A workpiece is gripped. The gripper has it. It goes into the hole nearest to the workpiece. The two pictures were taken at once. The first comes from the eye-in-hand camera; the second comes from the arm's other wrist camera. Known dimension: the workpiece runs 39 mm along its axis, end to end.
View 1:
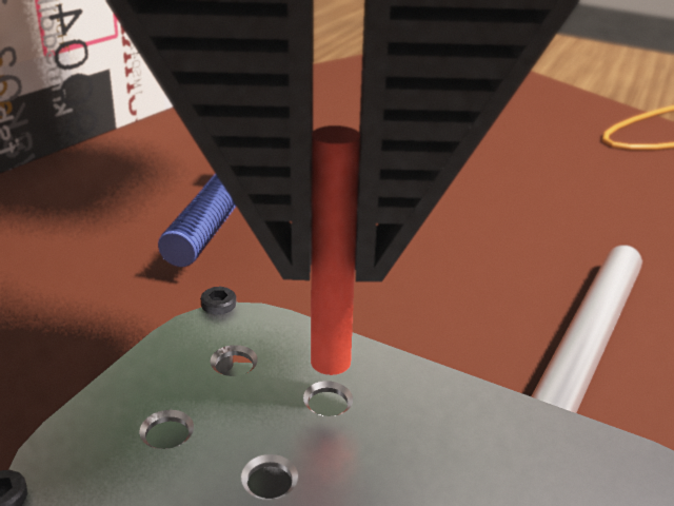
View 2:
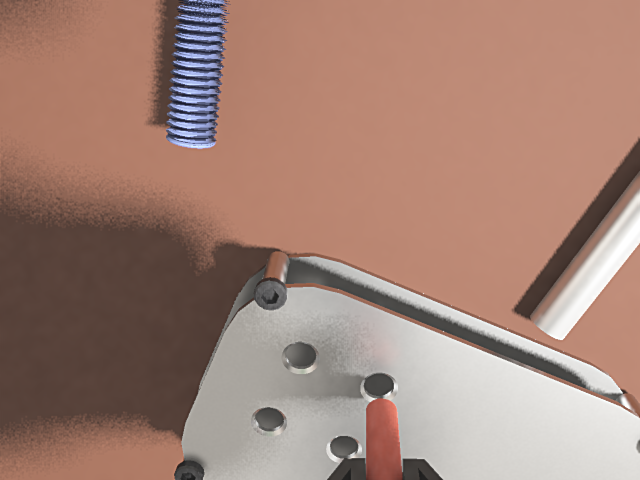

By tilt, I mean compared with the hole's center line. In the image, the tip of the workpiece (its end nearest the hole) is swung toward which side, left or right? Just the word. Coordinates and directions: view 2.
right
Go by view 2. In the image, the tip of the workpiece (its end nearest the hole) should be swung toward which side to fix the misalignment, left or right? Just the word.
left
